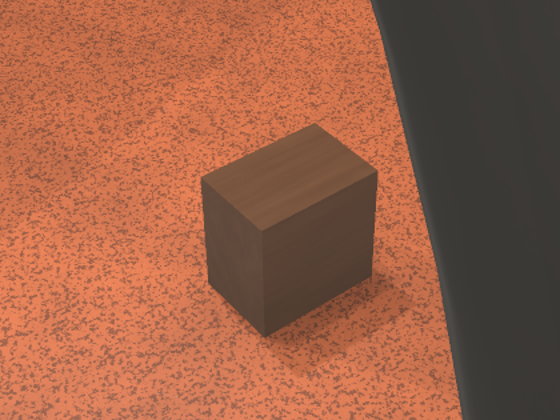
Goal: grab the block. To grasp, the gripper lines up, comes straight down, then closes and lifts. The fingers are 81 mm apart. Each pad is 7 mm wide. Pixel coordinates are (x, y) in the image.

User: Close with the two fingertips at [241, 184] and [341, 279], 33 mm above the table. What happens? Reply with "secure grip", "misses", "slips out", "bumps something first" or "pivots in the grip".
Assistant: secure grip
